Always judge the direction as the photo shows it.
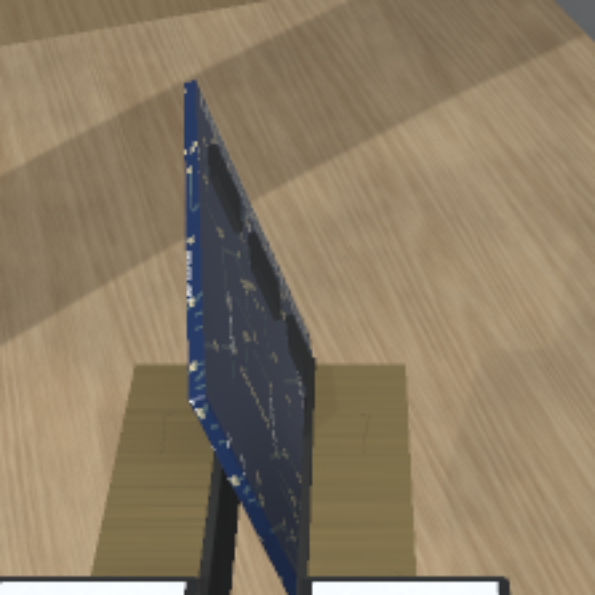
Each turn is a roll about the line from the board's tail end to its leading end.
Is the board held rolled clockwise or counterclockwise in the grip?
Counterclockwise
